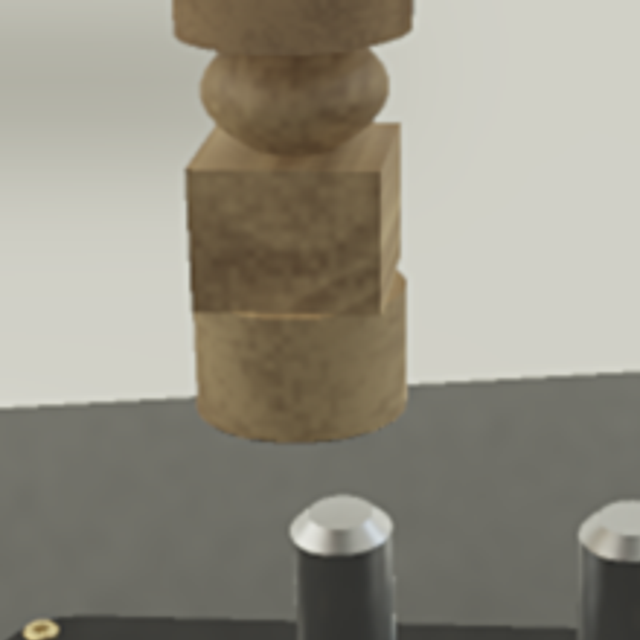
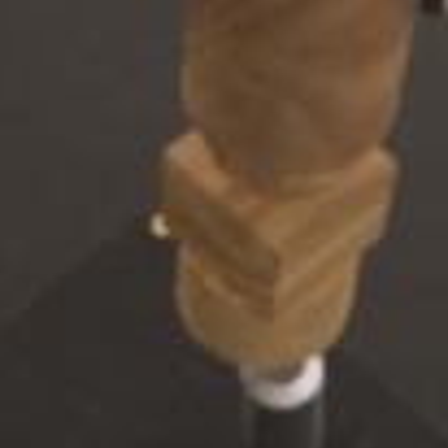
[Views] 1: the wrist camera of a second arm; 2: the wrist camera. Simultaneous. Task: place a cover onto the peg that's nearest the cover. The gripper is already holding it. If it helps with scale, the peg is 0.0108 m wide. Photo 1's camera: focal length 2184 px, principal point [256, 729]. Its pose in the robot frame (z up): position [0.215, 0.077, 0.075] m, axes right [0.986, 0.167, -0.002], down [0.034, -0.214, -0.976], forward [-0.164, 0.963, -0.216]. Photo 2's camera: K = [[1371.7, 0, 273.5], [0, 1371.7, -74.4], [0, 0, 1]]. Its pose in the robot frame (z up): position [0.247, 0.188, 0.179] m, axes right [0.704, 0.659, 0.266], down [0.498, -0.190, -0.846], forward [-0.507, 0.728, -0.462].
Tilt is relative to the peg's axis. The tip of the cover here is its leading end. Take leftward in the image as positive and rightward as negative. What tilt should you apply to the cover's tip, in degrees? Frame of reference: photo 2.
-6°
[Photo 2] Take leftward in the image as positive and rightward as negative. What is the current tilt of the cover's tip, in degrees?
6°
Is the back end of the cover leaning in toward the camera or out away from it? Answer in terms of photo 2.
away
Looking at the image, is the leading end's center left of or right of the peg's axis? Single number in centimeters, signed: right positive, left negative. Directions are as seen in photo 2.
-0.2
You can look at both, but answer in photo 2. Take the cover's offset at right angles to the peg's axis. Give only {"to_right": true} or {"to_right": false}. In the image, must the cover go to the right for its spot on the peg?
{"to_right": true}
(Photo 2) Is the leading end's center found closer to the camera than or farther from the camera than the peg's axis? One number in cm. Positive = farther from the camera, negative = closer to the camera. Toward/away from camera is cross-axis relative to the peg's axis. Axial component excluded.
0.3
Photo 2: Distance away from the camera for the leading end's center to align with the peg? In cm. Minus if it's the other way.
-0.3
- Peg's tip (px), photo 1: [340, 512]
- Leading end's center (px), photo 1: [301, 405]
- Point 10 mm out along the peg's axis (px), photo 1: [335, 429]
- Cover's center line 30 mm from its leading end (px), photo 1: [295, 114]
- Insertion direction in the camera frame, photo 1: [0.07, 0.81, 0.59]
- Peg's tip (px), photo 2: [281, 361]
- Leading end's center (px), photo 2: [263, 292]
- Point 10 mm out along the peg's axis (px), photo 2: [279, 323]
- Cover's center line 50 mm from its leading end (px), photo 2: [299, 14]
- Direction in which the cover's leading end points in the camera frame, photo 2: [-0.08, 0.75, 0.66]
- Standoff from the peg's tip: 1.2 cm
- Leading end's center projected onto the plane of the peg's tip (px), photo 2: [266, 339]
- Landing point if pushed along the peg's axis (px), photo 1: [308, 508]
